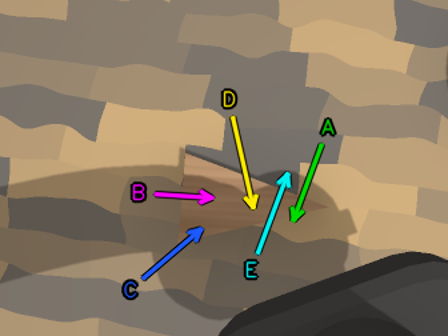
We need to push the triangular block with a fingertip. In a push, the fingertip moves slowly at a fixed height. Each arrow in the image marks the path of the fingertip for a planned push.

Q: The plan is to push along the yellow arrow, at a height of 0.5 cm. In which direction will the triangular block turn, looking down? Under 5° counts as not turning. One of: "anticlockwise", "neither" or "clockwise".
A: clockwise
